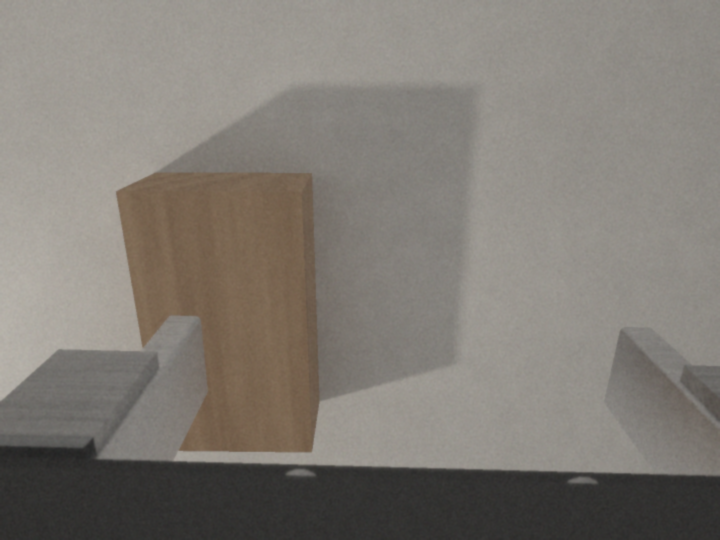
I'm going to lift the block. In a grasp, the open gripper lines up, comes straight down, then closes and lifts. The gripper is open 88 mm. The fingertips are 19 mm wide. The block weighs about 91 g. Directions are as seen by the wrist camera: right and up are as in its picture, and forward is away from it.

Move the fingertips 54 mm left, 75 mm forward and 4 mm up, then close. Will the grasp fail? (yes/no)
no
